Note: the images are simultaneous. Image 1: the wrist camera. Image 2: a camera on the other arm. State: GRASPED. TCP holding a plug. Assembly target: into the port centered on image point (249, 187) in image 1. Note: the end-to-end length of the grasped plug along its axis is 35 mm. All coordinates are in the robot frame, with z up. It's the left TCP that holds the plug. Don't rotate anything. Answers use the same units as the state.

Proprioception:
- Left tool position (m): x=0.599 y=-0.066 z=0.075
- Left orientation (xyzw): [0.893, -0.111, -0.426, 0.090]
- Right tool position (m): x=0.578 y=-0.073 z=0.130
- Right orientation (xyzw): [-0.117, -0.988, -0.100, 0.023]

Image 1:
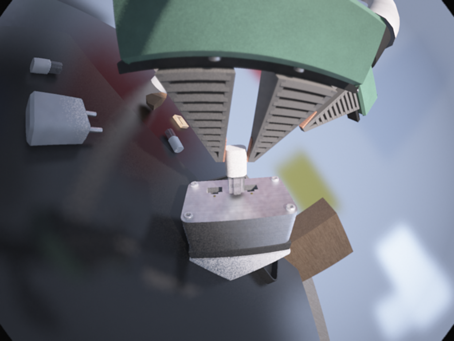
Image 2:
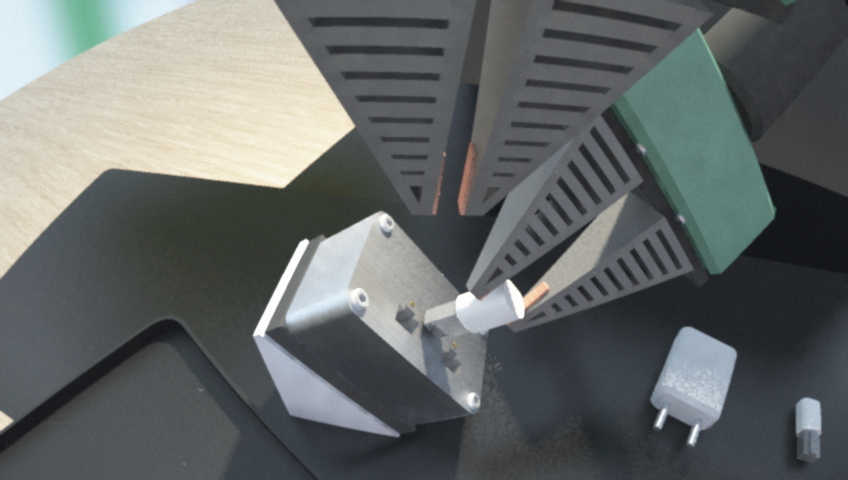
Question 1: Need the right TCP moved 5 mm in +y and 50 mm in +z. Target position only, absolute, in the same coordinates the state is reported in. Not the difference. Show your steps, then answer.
Now at x=0.578 y=-0.073 z=0.130
Move by x=0.000 y=0.005 z=0.050
x: 0.578 + 0.000 = 0.578
y: -0.073 + 0.005 = -0.068
z: 0.130 + 0.050 = 0.180
=> x=0.578 y=-0.068 z=0.180
